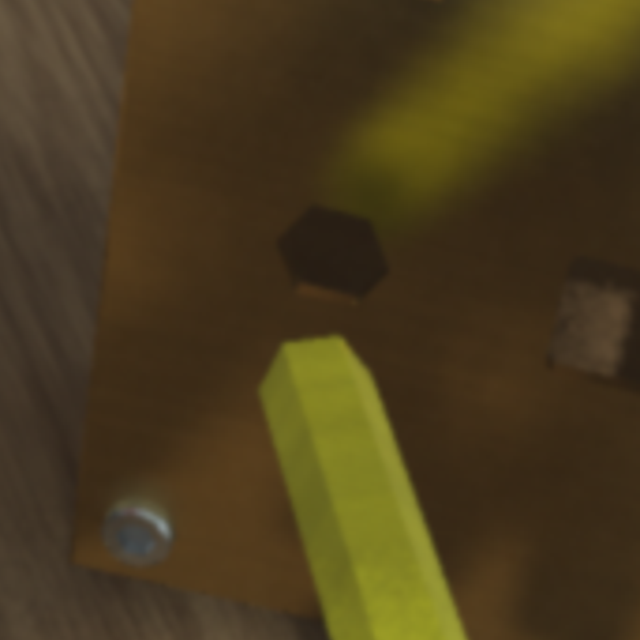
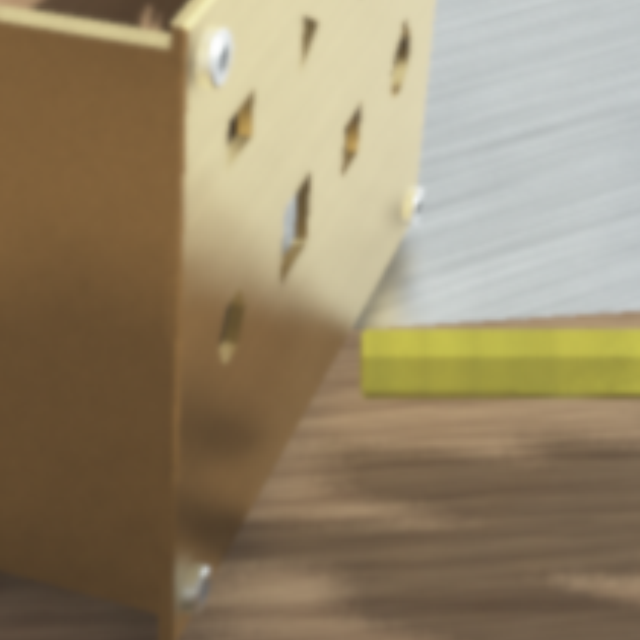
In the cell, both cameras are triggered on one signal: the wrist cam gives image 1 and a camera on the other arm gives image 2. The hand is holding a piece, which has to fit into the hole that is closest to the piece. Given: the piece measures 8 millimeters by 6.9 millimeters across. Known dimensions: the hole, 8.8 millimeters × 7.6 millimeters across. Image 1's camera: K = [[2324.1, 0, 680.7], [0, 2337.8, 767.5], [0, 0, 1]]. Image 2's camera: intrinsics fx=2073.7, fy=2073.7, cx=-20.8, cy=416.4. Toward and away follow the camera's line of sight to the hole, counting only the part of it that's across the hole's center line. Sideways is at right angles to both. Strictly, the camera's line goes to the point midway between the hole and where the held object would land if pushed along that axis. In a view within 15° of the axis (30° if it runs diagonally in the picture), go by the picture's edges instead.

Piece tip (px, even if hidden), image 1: [314, 379]
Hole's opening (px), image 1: [332, 256]
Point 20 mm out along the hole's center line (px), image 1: [290, 391]
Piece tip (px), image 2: [361, 364]
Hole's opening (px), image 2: [232, 326]
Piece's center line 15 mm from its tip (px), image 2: [502, 364]
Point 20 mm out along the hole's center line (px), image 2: [410, 365]
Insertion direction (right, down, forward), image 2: [-0.91, -0.22, 0.36]
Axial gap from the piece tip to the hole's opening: 14.4 mm
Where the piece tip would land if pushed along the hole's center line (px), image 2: [234, 336]
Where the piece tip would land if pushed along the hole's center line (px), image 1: [343, 283]

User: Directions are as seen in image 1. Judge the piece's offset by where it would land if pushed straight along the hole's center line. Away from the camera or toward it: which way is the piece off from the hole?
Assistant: away

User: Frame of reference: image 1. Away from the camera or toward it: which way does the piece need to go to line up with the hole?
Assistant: toward

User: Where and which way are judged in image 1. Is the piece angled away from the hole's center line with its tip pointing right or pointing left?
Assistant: Left

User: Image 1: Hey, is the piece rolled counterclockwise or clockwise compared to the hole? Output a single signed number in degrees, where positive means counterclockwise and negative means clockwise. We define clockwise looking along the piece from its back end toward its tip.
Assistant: 13.6

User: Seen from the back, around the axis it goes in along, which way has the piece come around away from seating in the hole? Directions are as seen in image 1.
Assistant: Counterclockwise
